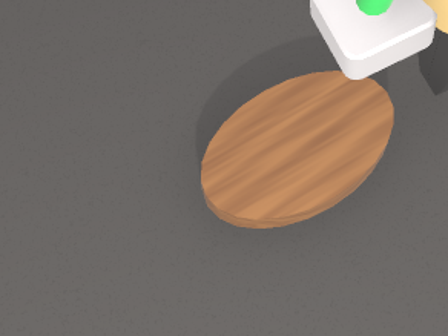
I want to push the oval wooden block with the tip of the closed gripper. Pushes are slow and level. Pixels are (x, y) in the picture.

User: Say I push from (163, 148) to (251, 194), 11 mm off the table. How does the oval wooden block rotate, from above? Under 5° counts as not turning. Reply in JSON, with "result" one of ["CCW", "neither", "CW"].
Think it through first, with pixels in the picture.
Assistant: In the picture, it goes mostly right.
The center of mass is at (297, 148).
The push's line passes below the center of mass.
Pushing right, below the center of mass, turns it counterclockwise.
Answer: {"result": "CCW"}
